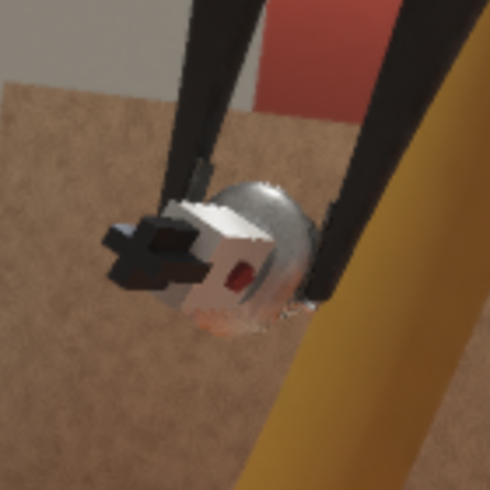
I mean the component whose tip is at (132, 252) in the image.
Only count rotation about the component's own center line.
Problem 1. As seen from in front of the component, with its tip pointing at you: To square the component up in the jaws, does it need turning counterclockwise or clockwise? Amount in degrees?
14.4° counterclockwise
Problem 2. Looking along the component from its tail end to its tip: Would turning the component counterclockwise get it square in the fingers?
no
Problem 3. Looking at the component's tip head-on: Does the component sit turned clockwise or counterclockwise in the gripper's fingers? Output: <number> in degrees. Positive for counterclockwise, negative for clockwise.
-14.4
